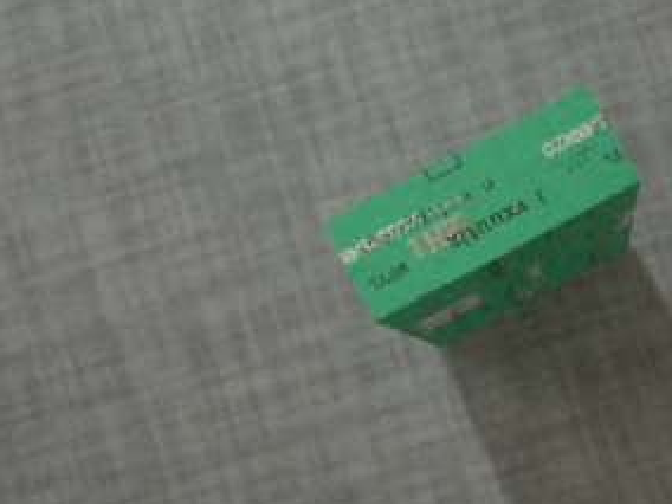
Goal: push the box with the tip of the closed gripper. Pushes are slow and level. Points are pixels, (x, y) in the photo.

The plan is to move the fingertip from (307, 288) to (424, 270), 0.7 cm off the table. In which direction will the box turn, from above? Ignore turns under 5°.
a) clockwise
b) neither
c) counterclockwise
b

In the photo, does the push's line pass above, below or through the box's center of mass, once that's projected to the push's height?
Through it

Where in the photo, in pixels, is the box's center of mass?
(501, 237)

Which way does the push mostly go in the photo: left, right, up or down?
right
